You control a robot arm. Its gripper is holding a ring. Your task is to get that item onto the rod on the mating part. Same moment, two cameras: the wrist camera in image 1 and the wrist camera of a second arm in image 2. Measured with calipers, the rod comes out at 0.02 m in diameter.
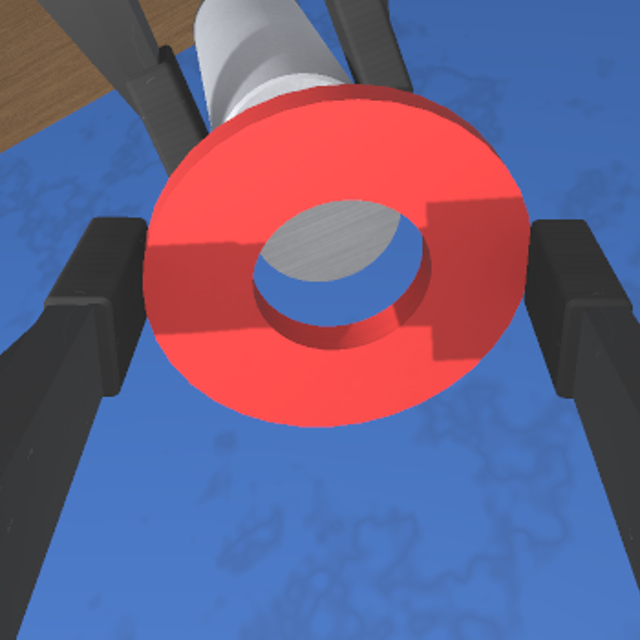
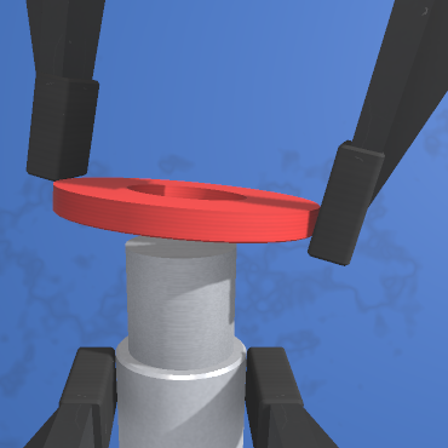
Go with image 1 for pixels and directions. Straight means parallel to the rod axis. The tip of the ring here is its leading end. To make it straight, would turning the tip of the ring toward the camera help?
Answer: No
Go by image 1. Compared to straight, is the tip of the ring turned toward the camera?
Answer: Yes
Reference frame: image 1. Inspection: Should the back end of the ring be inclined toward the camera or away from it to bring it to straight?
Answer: The back end should be inclined 3.1° toward the camera.
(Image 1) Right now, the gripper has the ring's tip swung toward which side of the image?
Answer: Right
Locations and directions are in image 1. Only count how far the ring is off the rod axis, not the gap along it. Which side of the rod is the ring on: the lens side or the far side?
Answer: the far side
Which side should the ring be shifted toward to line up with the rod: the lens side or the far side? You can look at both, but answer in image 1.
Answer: the lens side
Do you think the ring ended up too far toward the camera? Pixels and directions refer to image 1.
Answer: No
